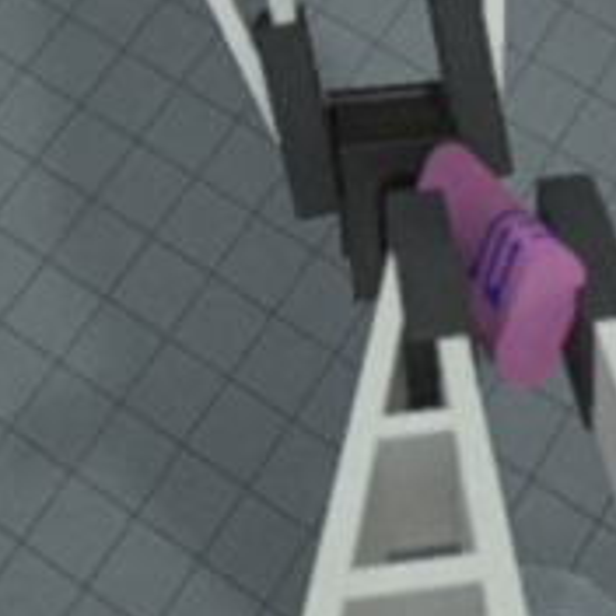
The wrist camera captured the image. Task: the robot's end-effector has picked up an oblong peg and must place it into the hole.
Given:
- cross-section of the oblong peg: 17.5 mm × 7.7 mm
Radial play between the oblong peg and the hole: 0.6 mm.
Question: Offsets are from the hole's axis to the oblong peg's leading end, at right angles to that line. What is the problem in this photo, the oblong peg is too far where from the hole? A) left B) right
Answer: B
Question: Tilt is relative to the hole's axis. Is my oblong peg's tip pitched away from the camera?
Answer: Yes.
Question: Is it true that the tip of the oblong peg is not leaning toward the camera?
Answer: Yes
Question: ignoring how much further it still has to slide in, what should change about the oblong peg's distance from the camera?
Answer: make it farther
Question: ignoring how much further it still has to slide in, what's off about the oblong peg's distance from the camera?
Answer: it's too close
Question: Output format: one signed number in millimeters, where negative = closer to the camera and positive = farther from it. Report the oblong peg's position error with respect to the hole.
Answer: -5
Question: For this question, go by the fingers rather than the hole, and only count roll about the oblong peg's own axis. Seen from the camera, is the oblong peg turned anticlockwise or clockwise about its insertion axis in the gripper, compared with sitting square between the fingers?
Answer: Clockwise
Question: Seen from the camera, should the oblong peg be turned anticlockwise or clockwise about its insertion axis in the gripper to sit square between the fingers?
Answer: Anticlockwise
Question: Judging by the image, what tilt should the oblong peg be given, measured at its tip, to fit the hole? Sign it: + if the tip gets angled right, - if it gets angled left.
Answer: 7°
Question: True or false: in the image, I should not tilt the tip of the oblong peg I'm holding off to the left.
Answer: True
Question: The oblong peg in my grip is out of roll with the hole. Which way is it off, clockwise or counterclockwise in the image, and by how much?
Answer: Clockwise, by 26°.
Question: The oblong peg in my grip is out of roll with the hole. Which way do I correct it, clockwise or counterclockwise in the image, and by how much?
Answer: Counterclockwise, by 26°.
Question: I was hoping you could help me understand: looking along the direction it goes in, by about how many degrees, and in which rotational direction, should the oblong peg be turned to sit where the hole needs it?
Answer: 26° counterclockwise
